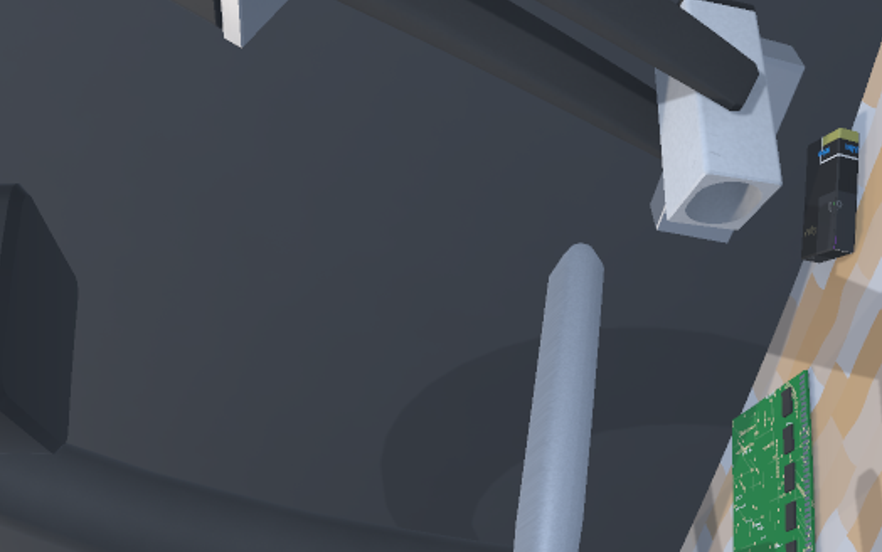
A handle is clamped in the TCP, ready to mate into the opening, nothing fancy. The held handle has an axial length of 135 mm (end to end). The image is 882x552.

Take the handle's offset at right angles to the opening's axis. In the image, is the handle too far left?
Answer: Yes
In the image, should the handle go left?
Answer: No
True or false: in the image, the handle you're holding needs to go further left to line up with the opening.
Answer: False
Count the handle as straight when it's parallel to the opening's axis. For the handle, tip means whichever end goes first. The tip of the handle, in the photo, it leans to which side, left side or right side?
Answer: right
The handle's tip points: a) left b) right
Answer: b
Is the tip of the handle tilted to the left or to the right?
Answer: The tip is tilted to the right.
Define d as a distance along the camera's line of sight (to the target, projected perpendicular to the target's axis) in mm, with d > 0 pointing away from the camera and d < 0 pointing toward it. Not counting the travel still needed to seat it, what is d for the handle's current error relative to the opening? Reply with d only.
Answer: -5.7
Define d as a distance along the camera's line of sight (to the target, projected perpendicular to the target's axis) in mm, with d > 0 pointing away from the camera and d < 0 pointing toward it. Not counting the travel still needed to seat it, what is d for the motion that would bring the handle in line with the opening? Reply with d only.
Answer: 5.7
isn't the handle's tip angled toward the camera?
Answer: no
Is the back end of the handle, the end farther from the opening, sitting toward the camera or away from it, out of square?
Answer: Toward the camera
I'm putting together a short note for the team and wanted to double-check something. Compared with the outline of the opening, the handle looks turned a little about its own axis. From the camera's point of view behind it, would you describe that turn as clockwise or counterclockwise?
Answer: Clockwise
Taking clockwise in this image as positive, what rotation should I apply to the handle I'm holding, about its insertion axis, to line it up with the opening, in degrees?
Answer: -15°
